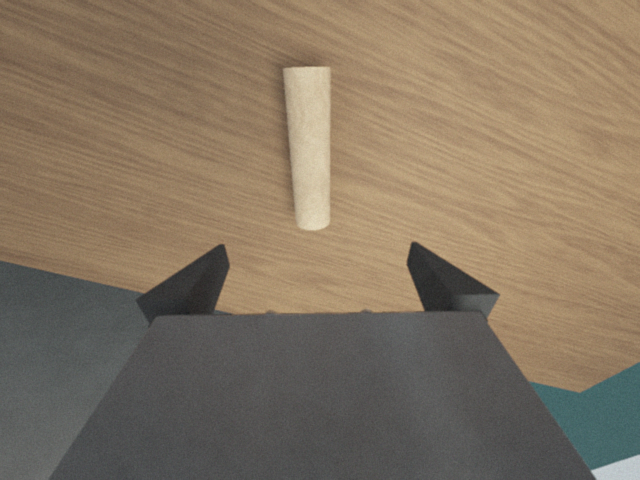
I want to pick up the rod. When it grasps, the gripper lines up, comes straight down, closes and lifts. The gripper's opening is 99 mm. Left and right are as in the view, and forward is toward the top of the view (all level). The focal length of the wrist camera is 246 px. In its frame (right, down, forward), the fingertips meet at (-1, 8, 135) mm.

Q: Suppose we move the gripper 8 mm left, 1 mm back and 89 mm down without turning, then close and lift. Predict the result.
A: The fingers miss it, and close on air.

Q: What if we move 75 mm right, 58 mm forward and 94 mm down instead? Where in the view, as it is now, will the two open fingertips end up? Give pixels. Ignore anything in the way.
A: (351, 114) and (484, 113)

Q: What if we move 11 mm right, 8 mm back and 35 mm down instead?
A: (261, 233) and (406, 231)

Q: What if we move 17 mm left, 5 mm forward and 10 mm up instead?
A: (184, 259) and (382, 256)

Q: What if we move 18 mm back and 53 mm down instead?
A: (253, 232) and (382, 230)
